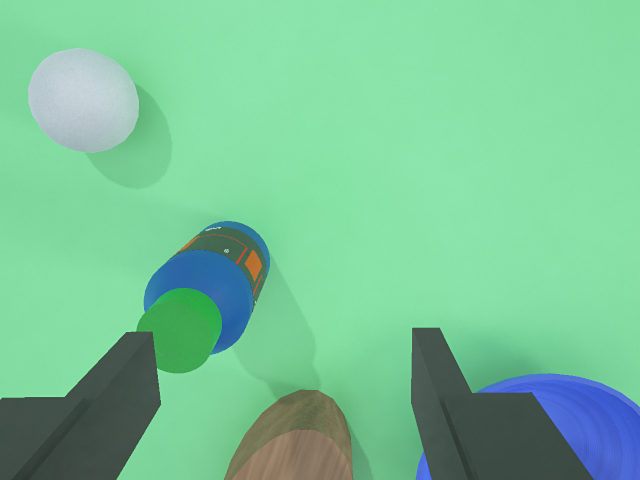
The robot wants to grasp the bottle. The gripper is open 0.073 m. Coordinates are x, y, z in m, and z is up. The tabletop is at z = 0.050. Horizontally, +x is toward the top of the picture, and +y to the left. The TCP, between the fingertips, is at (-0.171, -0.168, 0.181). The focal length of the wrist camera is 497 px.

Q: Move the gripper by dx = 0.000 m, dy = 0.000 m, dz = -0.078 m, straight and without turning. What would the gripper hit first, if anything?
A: The bottle
